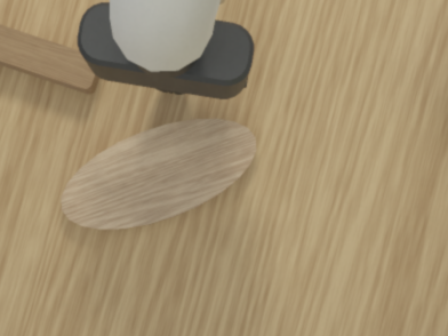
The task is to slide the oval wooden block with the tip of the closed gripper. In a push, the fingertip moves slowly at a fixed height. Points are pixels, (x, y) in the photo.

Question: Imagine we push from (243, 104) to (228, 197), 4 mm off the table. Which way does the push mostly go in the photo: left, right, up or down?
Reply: down

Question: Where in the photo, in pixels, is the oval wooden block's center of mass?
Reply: (159, 174)

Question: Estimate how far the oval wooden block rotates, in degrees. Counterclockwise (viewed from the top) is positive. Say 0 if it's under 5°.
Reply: -34
